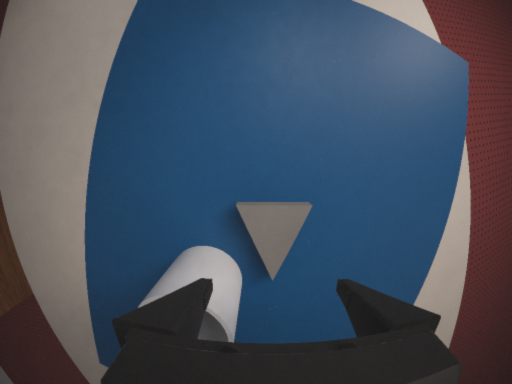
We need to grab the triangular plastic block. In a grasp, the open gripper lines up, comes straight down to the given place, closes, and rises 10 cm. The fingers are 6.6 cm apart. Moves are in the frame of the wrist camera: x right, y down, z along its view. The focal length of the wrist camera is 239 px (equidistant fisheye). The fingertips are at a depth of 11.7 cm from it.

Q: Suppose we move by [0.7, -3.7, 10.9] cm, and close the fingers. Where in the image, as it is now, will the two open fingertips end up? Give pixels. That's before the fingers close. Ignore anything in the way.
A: [239, 203] and [308, 204]

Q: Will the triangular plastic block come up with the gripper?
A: No.

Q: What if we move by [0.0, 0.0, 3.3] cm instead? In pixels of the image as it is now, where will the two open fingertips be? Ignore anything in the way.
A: [221, 265] and [321, 267]

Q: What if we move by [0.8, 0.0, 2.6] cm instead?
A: [232, 269] and [335, 269]

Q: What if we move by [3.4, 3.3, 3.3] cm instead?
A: [272, 310] and [361, 305]

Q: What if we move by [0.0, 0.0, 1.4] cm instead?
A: [216, 275] and [329, 276]
